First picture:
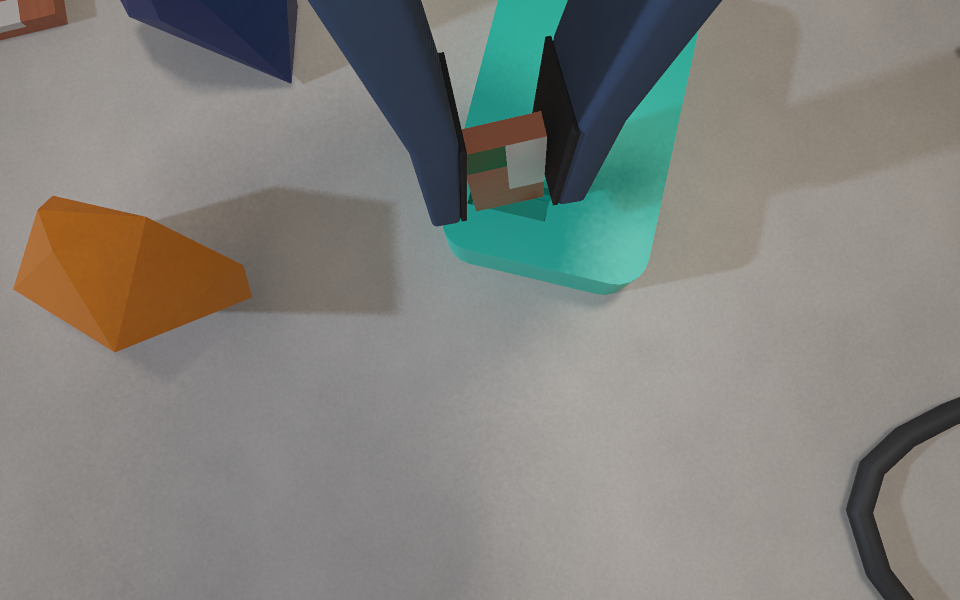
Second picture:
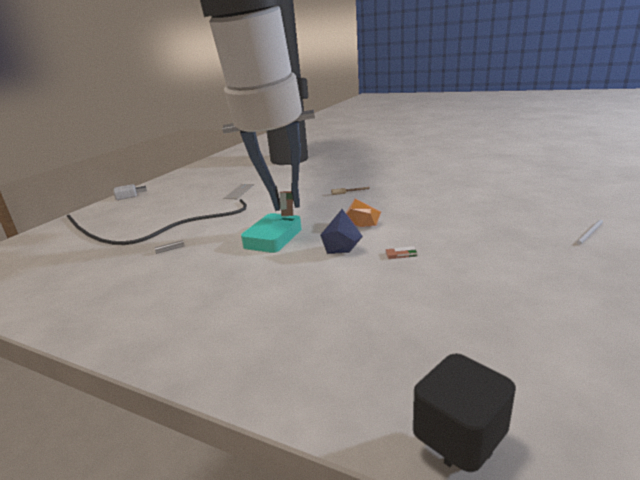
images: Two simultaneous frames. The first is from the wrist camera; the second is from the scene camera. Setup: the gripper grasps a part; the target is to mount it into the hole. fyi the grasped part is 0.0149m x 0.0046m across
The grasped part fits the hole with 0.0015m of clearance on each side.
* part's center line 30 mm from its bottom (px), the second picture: (286, 192)
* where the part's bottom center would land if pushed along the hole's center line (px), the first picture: (506, 200)
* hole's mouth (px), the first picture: (509, 196)
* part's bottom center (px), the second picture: (287, 215)
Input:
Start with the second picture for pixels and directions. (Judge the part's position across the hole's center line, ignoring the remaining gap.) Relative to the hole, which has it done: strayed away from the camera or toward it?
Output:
away
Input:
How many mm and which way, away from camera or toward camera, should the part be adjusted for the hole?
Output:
0.7 mm toward the camera.
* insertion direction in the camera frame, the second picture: [0.08, 0.90, 0.43]
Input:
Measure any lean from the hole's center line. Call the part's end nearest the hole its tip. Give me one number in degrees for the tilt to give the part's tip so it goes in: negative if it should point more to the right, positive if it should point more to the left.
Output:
-3°
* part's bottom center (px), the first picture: (507, 194)
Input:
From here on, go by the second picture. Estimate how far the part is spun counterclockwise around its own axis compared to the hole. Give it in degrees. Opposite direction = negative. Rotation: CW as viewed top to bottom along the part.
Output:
26
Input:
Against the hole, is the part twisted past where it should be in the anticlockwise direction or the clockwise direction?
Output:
anticlockwise
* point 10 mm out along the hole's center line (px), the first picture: (511, 181)
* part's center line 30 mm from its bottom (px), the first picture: (500, 134)
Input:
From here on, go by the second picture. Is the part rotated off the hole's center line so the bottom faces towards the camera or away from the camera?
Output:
away
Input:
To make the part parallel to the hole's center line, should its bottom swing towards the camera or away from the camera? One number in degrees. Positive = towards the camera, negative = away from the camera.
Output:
2
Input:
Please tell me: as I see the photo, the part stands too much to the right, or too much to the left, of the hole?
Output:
Too much to the right
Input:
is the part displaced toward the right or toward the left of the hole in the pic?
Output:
toward the right
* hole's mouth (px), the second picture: (287, 219)
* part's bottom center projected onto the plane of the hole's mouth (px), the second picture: (287, 218)
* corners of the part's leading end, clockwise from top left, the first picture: (472, 191), (538, 176), (543, 196), (476, 211)
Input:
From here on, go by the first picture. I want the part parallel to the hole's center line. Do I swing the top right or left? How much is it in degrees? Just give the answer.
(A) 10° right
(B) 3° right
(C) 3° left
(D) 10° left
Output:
B
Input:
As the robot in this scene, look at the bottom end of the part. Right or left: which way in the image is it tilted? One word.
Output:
right
